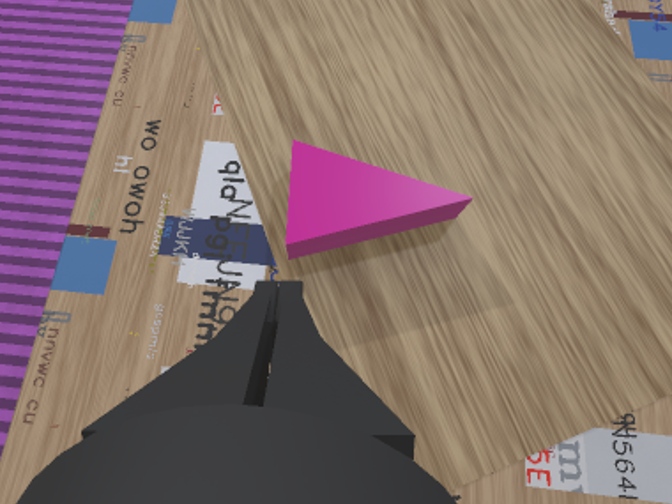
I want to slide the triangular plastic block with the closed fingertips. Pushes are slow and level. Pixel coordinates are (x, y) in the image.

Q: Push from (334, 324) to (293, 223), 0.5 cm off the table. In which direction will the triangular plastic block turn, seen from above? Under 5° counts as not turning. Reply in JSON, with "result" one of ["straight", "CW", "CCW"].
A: {"result": "CW"}
